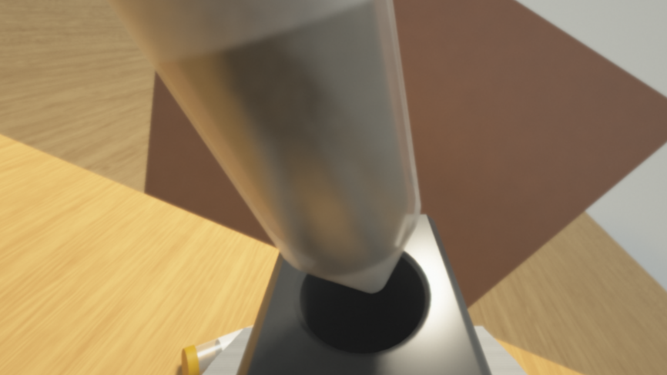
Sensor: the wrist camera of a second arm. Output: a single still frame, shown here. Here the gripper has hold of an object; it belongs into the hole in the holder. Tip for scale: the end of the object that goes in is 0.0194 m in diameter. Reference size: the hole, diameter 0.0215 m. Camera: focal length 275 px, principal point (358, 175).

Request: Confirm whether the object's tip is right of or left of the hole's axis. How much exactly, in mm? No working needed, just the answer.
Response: 1.8 mm right
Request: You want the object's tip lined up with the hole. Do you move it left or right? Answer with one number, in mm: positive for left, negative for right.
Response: 1.8
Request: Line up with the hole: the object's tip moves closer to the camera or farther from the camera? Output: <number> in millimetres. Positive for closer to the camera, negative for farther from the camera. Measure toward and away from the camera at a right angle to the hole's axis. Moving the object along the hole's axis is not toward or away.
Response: 0.6
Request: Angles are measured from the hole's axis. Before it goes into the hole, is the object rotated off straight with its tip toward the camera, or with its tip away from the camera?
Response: It's rotated with its tip away from the camera.
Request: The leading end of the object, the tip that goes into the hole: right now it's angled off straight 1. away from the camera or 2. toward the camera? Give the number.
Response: 1
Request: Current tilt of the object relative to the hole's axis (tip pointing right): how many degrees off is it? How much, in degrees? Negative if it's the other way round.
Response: 12.4
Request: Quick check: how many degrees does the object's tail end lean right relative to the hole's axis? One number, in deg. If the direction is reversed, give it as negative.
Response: -12.4
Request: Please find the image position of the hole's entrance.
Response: (362, 285)
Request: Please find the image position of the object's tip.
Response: (372, 279)
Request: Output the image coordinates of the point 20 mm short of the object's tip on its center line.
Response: (341, 196)
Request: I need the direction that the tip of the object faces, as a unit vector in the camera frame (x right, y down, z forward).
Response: [0.23, 0.76, 0.61]
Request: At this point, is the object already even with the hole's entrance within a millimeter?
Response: Yes
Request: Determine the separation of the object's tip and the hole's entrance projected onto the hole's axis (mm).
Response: 0.8
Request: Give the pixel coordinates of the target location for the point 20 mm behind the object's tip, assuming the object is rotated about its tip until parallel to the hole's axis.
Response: (374, 178)
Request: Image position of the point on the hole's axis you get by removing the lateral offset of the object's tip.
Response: (362, 281)
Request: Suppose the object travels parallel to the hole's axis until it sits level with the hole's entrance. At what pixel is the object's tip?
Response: (372, 282)
